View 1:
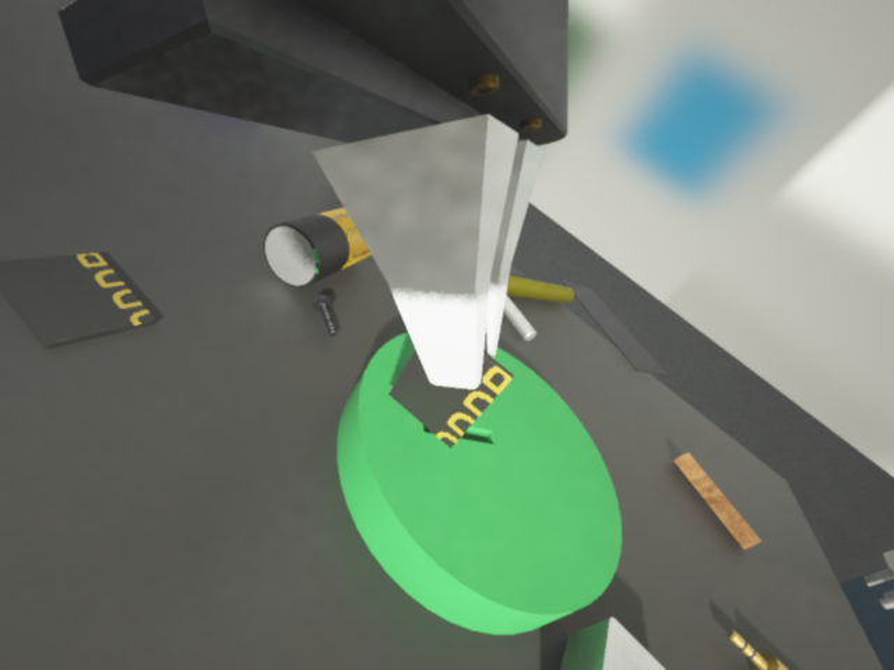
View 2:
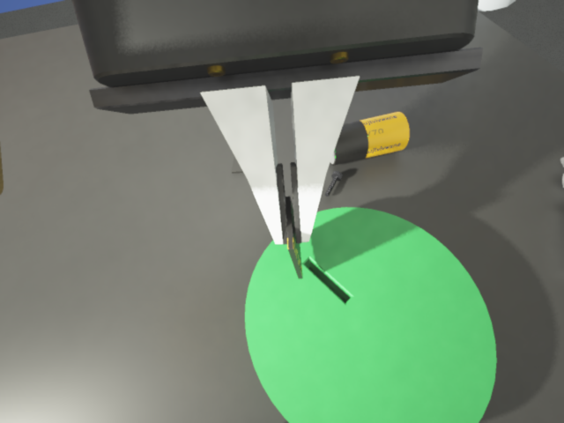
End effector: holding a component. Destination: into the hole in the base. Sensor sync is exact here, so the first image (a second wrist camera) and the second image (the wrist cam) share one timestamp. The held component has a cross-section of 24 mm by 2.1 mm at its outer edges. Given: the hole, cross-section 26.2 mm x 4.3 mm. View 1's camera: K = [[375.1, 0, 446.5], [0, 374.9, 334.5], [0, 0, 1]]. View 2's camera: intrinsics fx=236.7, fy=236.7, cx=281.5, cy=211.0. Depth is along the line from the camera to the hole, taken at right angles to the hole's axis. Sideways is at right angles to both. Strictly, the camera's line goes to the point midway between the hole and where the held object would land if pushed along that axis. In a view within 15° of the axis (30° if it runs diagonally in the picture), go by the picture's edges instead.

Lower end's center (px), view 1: (420, 419)
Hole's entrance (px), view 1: (460, 431)
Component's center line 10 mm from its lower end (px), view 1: (435, 399)
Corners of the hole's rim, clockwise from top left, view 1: (423, 418), (491, 432), (494, 443), (425, 430)
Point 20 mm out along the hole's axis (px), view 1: (495, 393)
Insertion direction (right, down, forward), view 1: [-0.50, 0.69, 0.53]
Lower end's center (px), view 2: (298, 254)
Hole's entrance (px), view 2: (326, 279)
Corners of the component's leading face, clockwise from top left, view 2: (295, 233), (299, 233), (303, 278), (298, 279)
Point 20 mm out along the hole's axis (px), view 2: (327, 264)
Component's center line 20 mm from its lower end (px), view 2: (293, 235)
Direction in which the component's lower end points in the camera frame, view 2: [0.17, 0.56, 0.81]
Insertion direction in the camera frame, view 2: [0.13, 0.54, 0.83]
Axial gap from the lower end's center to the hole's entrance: 3.9 mm
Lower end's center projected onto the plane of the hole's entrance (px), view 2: (299, 257)
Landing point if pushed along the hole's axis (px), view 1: (414, 426)
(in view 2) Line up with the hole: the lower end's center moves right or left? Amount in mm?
Right, 12.5 mm
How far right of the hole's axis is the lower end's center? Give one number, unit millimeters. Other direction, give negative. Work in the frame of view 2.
-12.5
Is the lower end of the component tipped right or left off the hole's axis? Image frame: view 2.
Right
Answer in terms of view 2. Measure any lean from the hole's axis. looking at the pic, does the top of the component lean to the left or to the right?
left
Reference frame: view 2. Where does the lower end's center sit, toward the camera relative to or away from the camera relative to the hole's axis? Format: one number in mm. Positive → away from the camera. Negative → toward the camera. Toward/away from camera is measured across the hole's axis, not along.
+11.1
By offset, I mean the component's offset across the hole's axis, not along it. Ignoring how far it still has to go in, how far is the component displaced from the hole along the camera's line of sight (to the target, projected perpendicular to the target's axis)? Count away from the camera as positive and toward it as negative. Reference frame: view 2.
+11.1 mm
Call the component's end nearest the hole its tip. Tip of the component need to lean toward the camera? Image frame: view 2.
No
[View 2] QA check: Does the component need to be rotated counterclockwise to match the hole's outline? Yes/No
Yes
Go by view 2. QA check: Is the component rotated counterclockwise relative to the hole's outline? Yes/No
No
